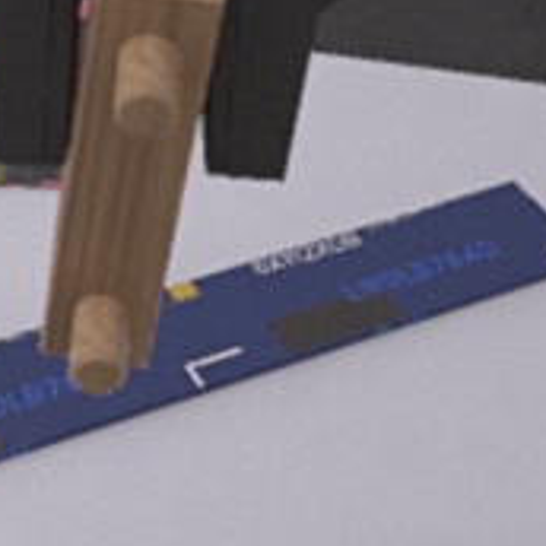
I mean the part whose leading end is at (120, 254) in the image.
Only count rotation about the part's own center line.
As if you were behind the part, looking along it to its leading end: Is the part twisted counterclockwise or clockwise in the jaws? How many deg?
6 degrees counterclockwise
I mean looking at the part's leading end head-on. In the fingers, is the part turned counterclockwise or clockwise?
clockwise
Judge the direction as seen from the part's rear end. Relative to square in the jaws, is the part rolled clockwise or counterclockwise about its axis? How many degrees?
6 degrees counterclockwise
